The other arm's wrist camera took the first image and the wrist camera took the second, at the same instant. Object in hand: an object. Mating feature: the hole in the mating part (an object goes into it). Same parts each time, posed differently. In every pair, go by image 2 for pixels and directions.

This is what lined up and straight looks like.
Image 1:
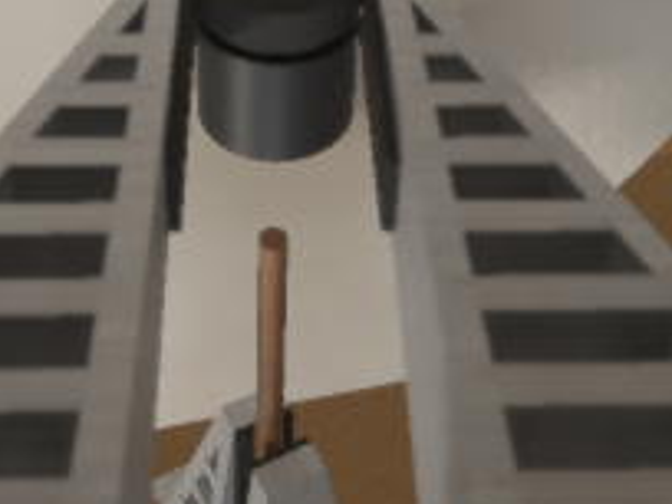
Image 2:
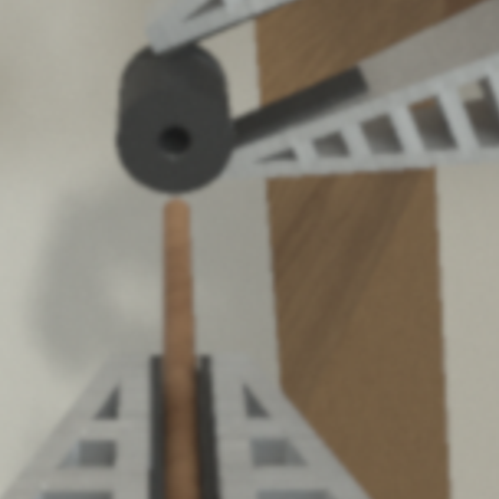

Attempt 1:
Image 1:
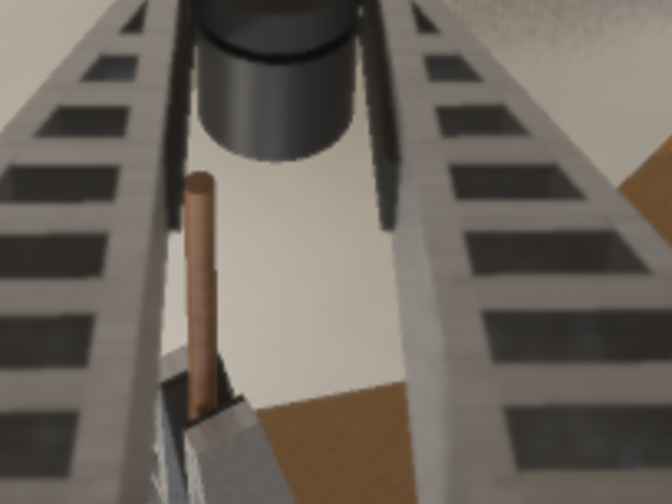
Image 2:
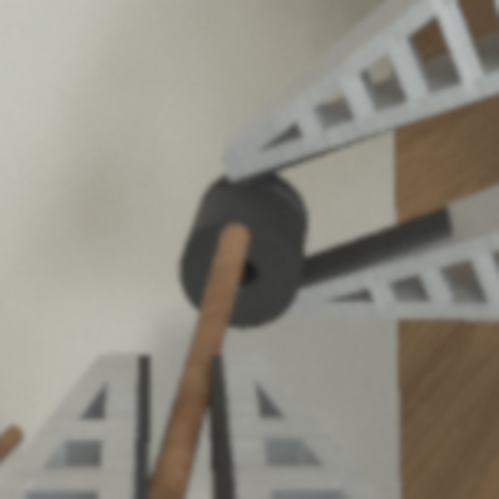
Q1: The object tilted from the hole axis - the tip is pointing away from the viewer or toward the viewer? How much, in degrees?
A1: 0°
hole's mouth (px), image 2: [239, 274]
